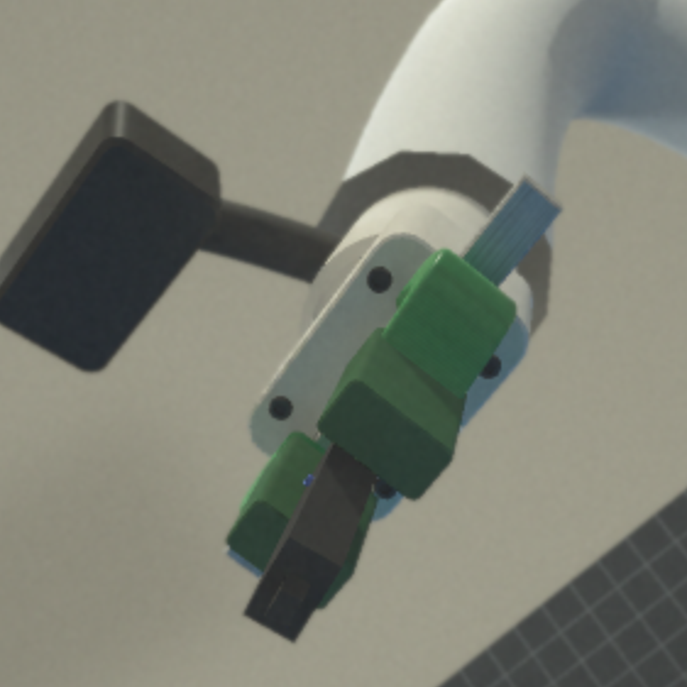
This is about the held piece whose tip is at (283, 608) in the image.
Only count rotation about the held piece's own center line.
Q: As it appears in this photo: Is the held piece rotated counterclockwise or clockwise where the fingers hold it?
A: Counterclockwise

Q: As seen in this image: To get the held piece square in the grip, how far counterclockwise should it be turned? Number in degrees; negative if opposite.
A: -7.7

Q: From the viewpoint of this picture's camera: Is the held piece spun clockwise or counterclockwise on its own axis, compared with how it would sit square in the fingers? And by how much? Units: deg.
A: Counterclockwise, 7.7 deg
